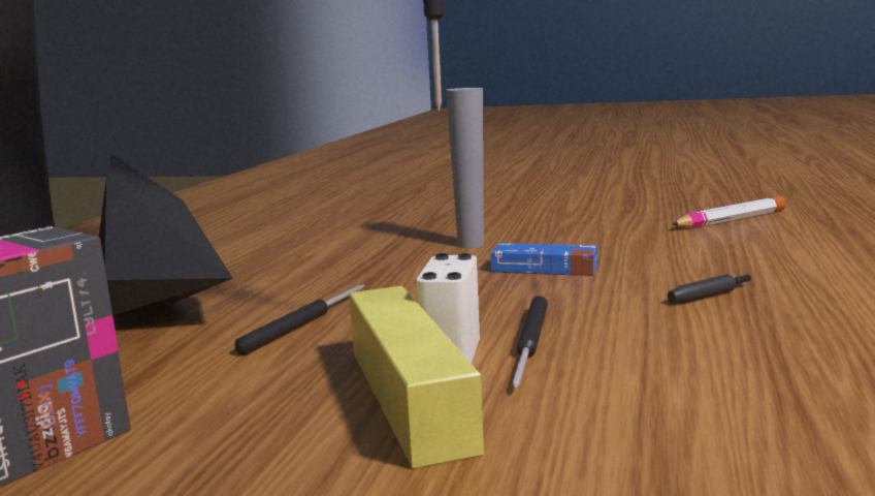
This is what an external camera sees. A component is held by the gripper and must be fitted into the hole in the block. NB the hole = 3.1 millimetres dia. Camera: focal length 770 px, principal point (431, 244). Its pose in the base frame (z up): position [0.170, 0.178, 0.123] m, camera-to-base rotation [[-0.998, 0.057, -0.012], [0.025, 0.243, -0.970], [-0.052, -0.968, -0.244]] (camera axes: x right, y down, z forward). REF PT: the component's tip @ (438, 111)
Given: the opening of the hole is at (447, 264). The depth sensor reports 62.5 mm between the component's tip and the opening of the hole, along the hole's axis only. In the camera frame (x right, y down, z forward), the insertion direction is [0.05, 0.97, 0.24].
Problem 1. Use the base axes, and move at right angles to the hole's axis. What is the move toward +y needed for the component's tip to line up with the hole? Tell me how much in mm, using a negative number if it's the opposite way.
5.9

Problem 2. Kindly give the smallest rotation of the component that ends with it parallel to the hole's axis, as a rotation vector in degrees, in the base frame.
[0, 0, 0]

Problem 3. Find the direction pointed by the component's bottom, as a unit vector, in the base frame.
[0.00, 0.00, -1.00]

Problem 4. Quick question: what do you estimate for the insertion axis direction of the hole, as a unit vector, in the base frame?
[0.00, 0.00, -1.00]

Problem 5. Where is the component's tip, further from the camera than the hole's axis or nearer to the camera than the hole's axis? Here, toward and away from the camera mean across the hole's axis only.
Further

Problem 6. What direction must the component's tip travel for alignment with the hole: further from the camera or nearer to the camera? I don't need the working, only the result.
Nearer

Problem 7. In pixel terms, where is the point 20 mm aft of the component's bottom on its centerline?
(436, 60)

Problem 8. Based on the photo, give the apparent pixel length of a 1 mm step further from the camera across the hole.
0.7

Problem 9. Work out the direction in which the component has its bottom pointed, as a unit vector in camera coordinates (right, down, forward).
[0.05, 0.97, 0.24]

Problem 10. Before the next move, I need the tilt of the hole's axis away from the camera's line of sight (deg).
74

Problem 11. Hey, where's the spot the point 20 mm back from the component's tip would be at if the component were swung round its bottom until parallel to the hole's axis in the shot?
(436, 60)

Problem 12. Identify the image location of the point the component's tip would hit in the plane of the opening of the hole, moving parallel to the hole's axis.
(446, 260)
